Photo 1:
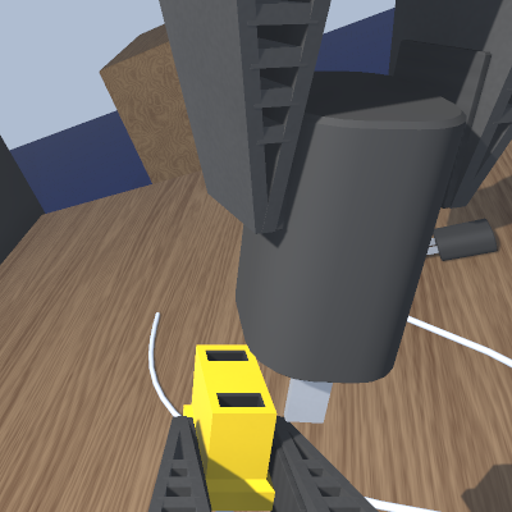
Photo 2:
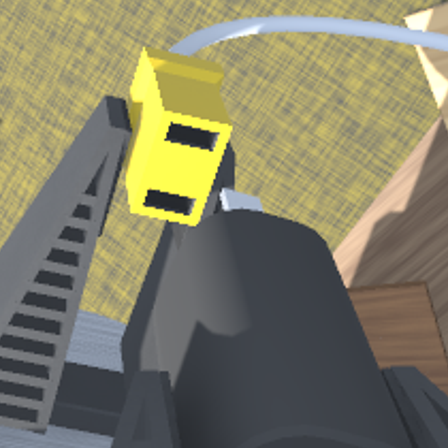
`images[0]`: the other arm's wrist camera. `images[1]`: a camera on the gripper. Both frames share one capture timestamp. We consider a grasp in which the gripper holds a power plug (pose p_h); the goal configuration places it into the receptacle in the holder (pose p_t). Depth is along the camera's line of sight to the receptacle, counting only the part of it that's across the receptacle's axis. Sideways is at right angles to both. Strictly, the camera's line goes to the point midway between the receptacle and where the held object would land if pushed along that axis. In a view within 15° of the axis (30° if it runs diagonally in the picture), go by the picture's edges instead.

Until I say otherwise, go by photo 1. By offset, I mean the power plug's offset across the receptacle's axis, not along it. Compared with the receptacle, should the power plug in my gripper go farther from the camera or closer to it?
It should go farther from the camera.
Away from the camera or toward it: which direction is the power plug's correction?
Away from the camera.
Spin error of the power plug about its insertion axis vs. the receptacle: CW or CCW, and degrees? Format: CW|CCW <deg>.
CW 4
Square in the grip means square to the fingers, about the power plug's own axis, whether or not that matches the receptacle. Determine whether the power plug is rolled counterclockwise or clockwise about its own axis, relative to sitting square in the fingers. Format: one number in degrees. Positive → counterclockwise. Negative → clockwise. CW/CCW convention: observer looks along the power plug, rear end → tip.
-19
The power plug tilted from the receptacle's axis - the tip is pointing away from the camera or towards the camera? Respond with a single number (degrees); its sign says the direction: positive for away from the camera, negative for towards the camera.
+3
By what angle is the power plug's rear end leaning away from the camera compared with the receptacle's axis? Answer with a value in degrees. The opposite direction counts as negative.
-3
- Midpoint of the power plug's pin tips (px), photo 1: [294, 392]
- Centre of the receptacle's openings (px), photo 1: [233, 376]
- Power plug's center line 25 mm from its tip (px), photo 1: [316, 278]
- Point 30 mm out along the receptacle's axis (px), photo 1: [249, 240]
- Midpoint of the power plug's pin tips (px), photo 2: [224, 225]
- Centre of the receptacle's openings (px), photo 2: [180, 170]
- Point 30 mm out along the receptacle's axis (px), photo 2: [208, 282]
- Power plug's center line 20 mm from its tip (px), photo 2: [245, 307]
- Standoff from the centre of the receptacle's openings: 2.4 mm
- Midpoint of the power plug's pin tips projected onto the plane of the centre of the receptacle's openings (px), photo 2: [222, 217]
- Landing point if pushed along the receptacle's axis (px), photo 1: [292, 402]
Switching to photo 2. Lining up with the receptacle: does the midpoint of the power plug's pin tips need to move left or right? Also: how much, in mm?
4.5 mm left
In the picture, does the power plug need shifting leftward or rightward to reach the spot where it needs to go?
It needs shifting leftward.
